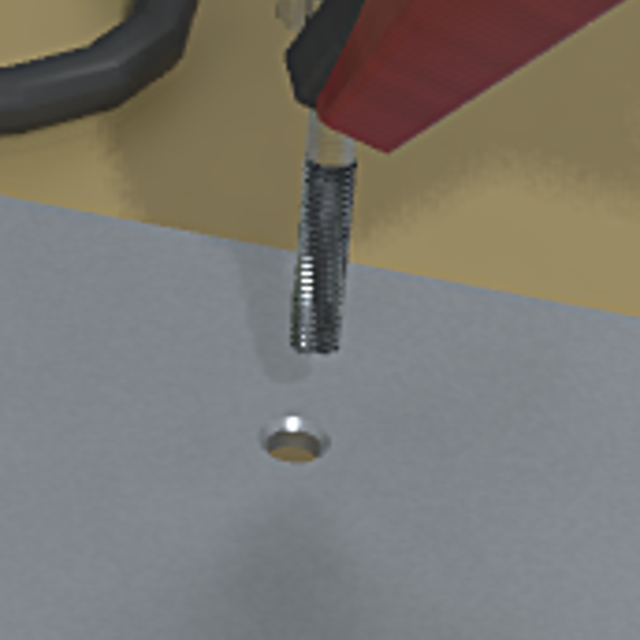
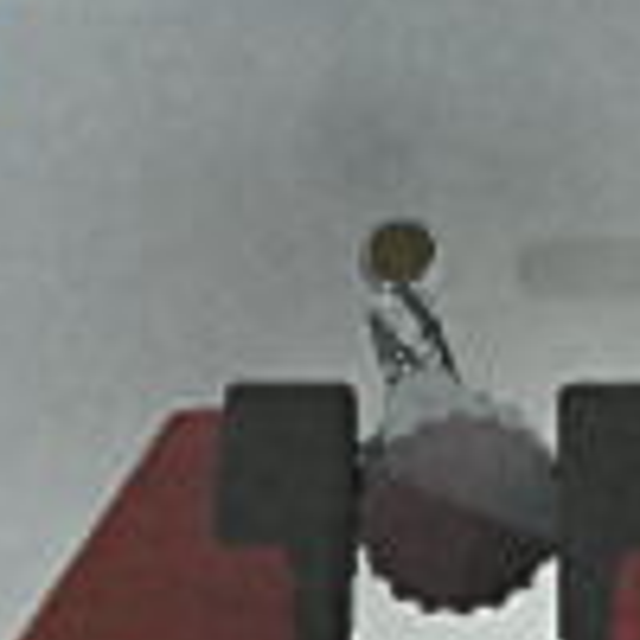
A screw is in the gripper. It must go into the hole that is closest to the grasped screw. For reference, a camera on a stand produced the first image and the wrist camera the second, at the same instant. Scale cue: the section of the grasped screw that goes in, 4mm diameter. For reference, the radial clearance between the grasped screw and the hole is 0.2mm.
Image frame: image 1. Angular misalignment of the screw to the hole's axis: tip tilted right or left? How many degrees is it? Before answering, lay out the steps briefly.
Tip at (314, 345)
10 mm back along its center line: (324, 229)
If it were straight, that would be at (326, 236)
The difference has a component of 3.0 px left
At about 13.57 px/mm, that's 3.0 / 13.57 = 0.2 mm
Its back end leans asin(0.2 / 10) = 1° that way, so its tip points right
So: right, 1°

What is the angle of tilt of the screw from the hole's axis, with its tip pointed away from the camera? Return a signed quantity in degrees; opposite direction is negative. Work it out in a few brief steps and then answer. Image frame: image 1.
If it were straight, the screw would be seen about 53° from end-on
It's seen about 59° from end-on
Its back end leans 59 - 53 = 6° away from the camera, so its tip points toward the camera
So: -6
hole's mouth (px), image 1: (294, 440)
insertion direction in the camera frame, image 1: [-0.08, 0.75, 0.65]
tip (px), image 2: (400, 310)
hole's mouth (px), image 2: (401, 255)
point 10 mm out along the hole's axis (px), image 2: (399, 302)
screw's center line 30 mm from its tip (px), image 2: (458, 507)
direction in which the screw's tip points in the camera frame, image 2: [-0.11, -0.09, 0.99]
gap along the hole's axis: 9.0 mm
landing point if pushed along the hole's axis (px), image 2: (401, 267)
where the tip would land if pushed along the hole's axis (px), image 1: (303, 439)
